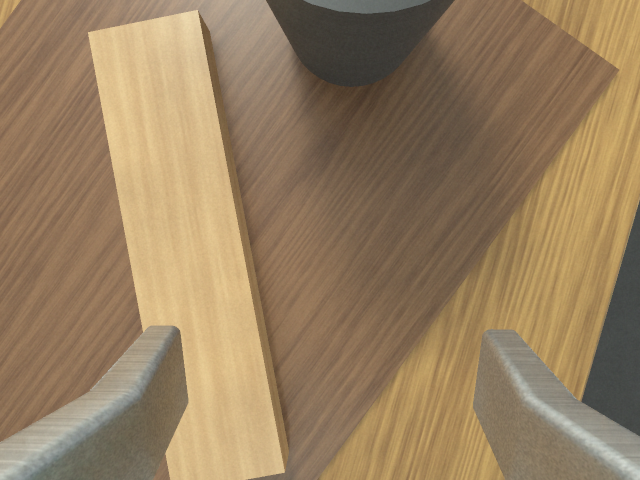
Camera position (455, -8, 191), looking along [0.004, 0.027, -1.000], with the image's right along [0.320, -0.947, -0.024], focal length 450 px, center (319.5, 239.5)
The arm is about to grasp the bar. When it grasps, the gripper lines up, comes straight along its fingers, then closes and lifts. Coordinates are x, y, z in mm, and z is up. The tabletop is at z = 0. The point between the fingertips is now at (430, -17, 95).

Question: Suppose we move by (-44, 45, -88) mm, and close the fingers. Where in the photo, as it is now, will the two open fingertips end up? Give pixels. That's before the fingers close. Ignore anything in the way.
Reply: (117, 375) and (268, 377)

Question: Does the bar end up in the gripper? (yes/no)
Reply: no

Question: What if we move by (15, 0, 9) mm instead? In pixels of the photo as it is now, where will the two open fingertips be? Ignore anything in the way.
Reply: (194, 305) and (519, 308)

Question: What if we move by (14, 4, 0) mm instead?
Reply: (187, 301) and (479, 304)
